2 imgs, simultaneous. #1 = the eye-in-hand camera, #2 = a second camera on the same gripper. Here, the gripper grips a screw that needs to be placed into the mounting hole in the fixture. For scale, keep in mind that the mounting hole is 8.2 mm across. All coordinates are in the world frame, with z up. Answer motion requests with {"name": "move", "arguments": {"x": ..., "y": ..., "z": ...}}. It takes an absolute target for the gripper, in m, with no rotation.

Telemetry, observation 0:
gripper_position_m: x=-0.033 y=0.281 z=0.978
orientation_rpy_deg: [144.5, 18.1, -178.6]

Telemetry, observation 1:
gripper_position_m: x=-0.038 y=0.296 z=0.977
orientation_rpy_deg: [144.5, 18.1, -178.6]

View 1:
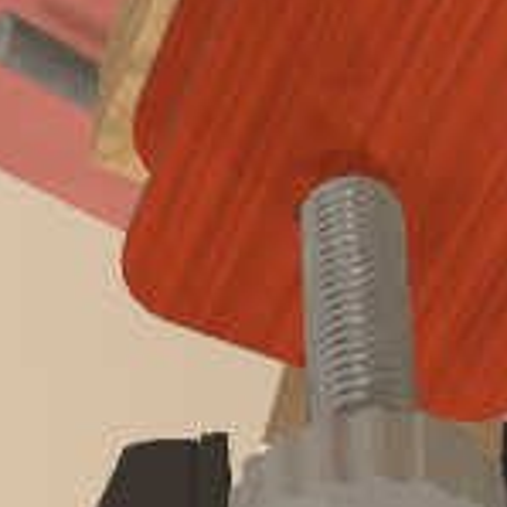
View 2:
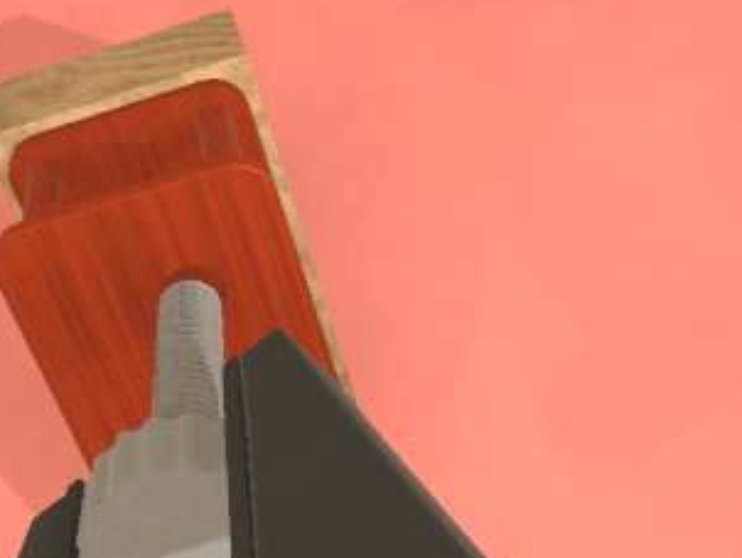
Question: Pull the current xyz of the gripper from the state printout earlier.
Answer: x=-0.038 y=0.296 z=0.977
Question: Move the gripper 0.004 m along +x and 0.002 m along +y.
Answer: {"name": "move", "arguments": {"x": -0.034, "y": 0.298, "z": 0.977}}
